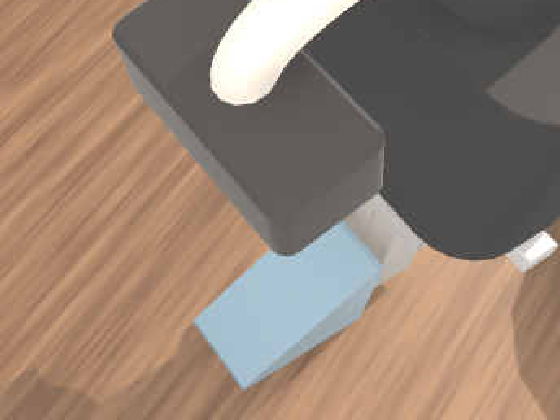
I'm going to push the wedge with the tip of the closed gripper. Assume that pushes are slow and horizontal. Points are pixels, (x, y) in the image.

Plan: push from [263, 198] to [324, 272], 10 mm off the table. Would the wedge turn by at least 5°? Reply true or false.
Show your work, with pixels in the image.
In the image, it goes mostly down.
The center of mass is at [298, 294]. Projected to the push's height, it's at [296, 299].
The push's line passes right of the center of mass.
Pushing down, right of the center of mass, turns it clockwise.
Answer: true
